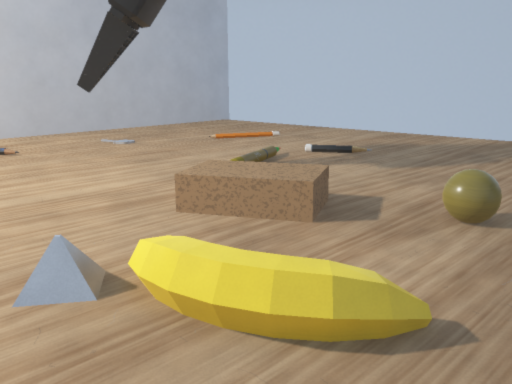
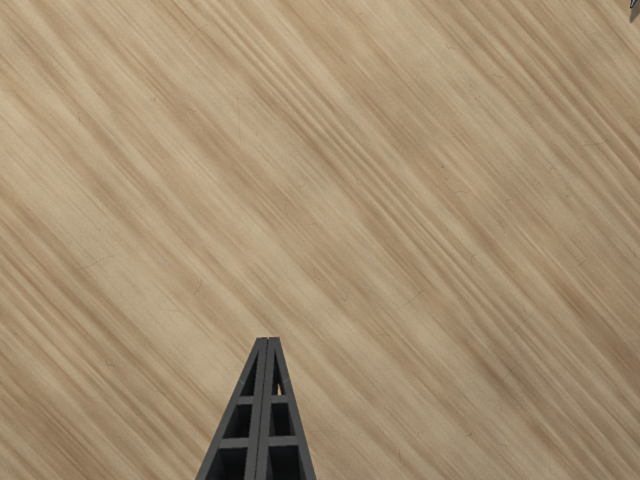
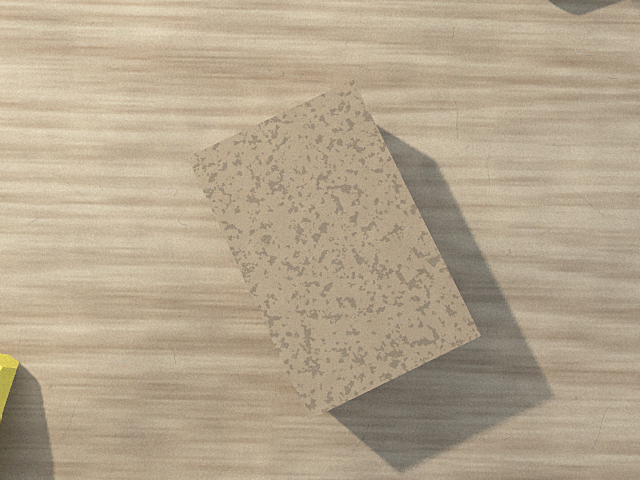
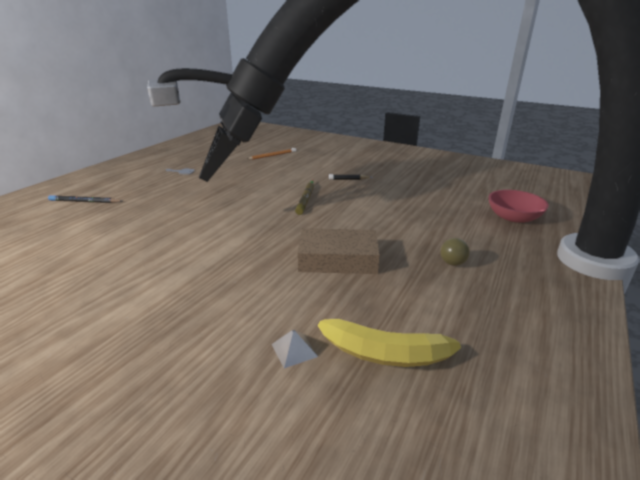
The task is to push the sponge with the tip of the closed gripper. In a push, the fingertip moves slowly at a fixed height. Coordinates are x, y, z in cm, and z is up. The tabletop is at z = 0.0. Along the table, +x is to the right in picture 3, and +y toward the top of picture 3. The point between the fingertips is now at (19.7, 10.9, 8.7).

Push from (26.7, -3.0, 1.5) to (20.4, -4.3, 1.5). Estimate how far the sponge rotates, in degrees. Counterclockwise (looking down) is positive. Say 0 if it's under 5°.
29
